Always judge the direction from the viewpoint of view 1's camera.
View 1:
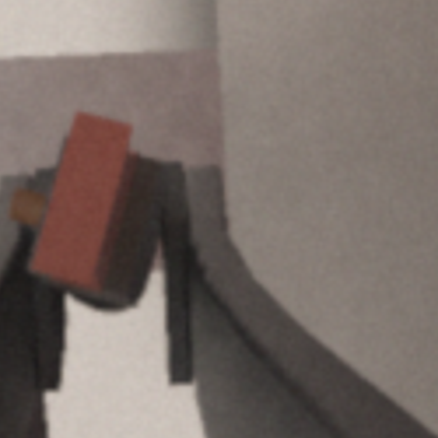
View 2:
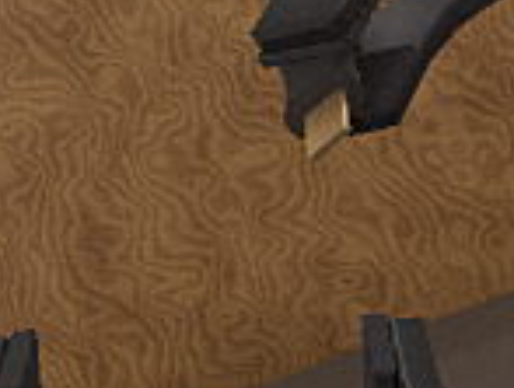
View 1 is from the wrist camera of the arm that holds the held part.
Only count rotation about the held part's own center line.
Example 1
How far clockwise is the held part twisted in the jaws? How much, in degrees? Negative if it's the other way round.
17
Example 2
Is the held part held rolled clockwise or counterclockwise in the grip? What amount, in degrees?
17 deg clockwise
